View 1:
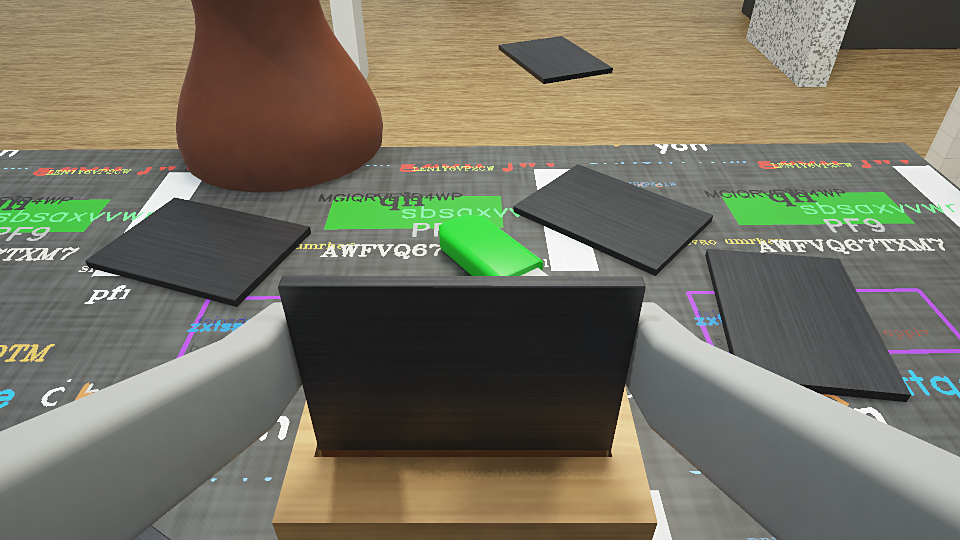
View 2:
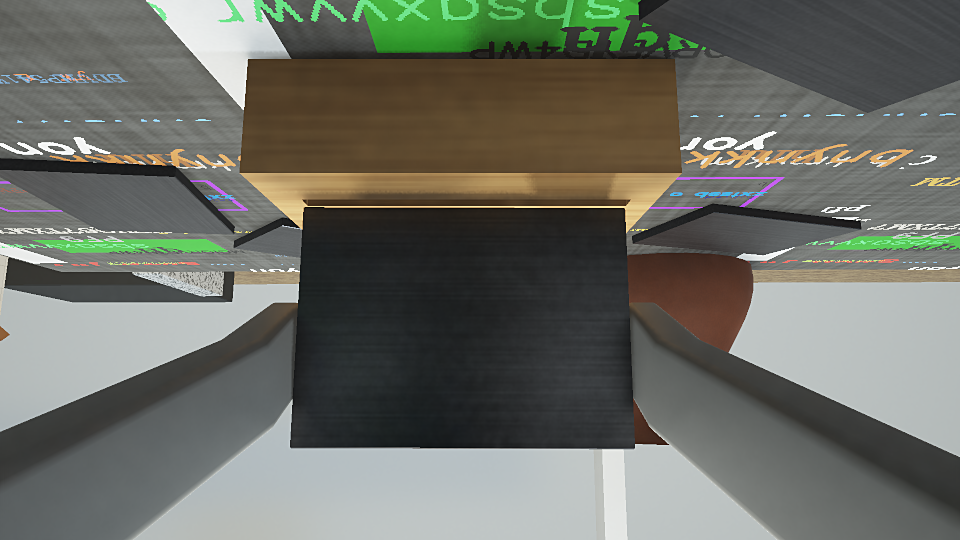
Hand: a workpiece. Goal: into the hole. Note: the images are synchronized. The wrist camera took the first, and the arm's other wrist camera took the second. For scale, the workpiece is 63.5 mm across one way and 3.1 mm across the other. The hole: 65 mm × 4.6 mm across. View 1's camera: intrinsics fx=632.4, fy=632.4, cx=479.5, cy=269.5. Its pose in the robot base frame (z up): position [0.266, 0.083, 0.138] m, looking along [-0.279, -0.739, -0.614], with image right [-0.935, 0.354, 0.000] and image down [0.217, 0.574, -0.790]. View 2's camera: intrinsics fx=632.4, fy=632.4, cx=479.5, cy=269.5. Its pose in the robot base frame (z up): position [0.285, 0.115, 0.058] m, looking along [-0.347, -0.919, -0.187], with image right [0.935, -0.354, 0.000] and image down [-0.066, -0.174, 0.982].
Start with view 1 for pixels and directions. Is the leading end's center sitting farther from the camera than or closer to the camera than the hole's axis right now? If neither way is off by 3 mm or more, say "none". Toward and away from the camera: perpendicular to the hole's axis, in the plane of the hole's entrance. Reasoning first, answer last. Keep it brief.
View 1: leading end at [465, 444], hole at [463, 448]
View 2: leading end at [464, 209], hole at [466, 202]
Let g be the gap along the axis, d the offset away from view 1's camera, and s the offset to the right in view 1
s ≈ 0.4 mm
In view 1 it looks 0.7 mm out along the axis: 0.59 g + 0.8 d = 0.7
In view 2 it looks 1.3 mm out along the axis: 0.96 g + 0.29 d + 0.02 s = 1.3
Solving: g = 1.4 mm, d = -0.2 mm
Final answer: none

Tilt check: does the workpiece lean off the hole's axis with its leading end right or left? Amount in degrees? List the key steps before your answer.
Leading end at [465, 444]
30 mm back along its center line: [463, 346]
If it were straight, that would be at [462, 346]
The difference has a component of 0.4 px right
At about 5.27 px/mm, that's 0.4 / 5.27 = 0.1 mm
Its rear end leans asin(0.1 / 30) = 0° that way
Final answer: 0°

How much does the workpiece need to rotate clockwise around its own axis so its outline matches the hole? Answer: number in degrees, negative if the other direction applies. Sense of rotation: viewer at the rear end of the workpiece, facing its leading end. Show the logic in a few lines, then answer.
Across its leading end, its midline runs from [320, 444] to [610, 444]
Matched to the hole, that would run from [320, 444] to [610, 444]
So it's rolled about 0°
Final answer: 0
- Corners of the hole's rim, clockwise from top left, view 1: [318, 439], [608, 439], [612, 456], [314, 456]
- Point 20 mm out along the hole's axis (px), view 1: [461, 386]
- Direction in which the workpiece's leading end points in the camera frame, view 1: [0.00, 0.79, 0.61]
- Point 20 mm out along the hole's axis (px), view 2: [466, 301]
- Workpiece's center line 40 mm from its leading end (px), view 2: [462, 414]
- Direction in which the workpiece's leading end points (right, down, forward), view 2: [0.00, -0.98, 0.19]
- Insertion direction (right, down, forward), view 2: [0.00, -0.98, 0.19]
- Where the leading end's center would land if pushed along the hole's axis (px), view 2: [464, 202]
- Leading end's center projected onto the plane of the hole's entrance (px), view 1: [465, 448]
